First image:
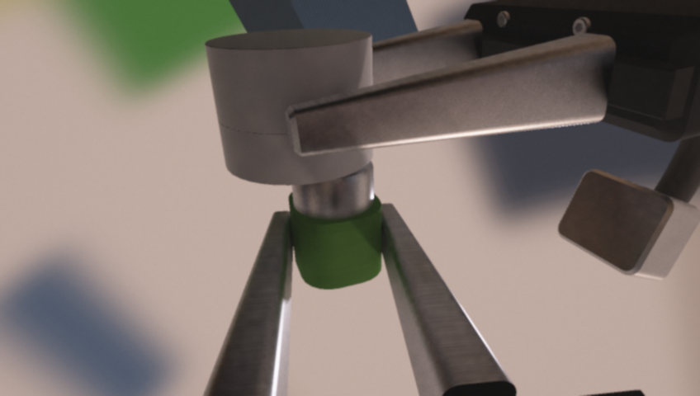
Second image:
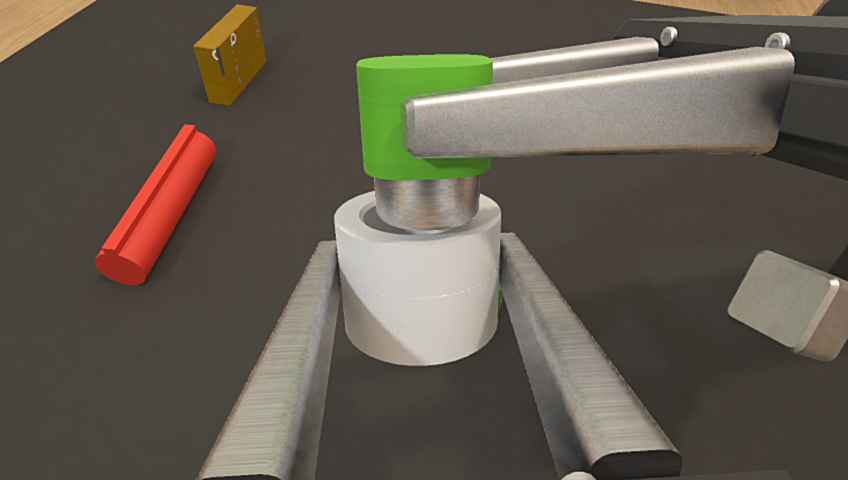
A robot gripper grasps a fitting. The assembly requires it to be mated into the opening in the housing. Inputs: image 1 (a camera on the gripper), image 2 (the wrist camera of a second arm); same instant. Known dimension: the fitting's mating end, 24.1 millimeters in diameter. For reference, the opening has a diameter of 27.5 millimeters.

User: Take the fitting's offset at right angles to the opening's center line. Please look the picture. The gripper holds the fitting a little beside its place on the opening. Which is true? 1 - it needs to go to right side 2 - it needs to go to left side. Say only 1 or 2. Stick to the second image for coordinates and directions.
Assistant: 2
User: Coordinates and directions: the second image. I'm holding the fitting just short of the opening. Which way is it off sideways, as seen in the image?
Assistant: Right.
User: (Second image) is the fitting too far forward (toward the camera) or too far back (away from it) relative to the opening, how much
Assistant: too far forward, 8.3 mm
